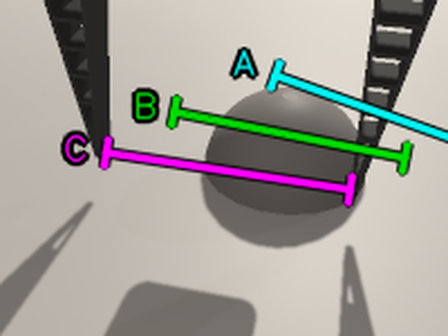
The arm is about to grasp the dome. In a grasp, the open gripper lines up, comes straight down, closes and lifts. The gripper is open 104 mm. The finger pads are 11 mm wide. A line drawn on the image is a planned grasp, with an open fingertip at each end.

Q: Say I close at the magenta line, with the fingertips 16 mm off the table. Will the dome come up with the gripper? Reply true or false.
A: false
